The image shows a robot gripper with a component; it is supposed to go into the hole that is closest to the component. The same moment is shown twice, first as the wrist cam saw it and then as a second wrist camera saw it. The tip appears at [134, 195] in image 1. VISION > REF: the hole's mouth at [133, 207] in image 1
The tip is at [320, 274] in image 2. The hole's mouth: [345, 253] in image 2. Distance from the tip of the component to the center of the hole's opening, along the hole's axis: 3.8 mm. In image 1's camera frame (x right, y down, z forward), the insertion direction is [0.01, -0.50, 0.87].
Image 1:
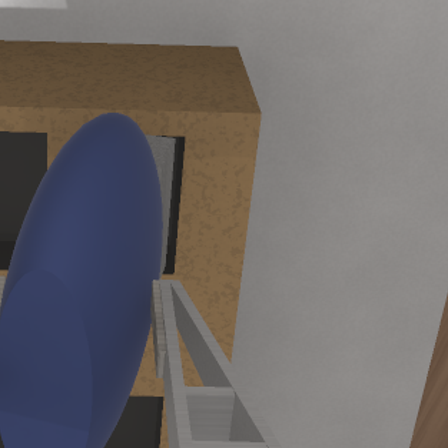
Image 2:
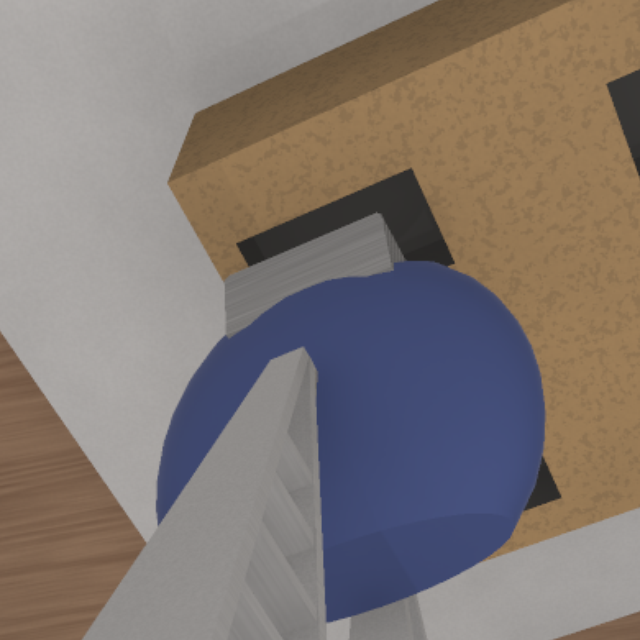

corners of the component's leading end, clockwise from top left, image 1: [102, 128], [174, 138], [165, 258], [97, 247]
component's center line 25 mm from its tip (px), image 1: [103, 261]
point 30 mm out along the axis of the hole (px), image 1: [139, 291]
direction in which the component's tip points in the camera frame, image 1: [0.26, -0.48, 0.84]
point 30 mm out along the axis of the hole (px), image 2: [344, 340]
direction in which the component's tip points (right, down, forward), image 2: [-0.10, -0.67, 0.73]
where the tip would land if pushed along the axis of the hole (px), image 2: [320, 264]
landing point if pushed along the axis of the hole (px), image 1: [133, 186]

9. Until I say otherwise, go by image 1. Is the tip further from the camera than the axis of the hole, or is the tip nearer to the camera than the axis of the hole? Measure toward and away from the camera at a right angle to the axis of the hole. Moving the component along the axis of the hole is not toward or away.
nearer

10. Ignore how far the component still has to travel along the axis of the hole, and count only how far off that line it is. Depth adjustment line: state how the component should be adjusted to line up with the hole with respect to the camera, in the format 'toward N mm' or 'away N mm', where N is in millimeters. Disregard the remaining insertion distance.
away 4.6 mm

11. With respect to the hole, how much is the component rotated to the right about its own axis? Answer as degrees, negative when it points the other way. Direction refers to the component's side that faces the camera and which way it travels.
0

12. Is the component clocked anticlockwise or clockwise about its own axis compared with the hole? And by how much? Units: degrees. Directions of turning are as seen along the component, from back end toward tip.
0°

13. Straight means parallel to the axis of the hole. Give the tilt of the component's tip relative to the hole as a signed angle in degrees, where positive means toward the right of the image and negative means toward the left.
+14°

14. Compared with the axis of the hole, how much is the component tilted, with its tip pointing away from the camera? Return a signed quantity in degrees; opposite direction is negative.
+1

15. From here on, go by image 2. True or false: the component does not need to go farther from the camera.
True
